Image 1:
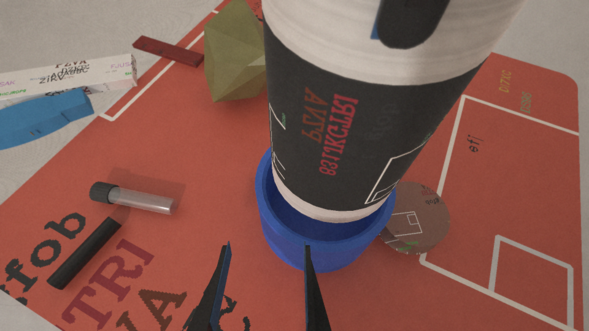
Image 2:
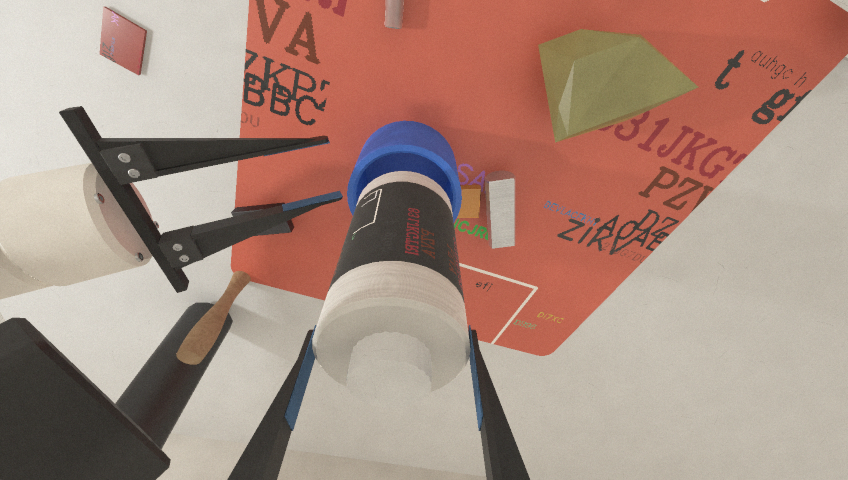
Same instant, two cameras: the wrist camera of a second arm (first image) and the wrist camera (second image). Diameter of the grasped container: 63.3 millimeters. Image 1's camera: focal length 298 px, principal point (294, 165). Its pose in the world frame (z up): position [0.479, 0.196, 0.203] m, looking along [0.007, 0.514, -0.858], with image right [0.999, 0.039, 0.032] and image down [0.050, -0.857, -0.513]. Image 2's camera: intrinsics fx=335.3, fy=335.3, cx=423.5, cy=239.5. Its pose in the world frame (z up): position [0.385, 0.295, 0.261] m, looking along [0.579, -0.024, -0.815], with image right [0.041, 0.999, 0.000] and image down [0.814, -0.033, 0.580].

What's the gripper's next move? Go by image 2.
It's lined up and straight, so slide it straight in.
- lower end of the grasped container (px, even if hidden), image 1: (332, 167)
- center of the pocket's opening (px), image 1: (325, 181)
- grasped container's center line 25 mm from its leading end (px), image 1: (339, 139)
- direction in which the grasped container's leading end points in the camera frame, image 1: [-0.03, 0.51, 0.86]
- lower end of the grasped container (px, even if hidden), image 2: (404, 213)
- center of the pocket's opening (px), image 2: (404, 200)
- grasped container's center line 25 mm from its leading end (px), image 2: (402, 235)
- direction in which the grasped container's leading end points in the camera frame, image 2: [0.00, -0.58, 0.81]
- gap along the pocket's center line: 15.2 mm
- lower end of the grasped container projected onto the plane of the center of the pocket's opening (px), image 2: (405, 202)
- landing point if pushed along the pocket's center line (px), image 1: (328, 180)
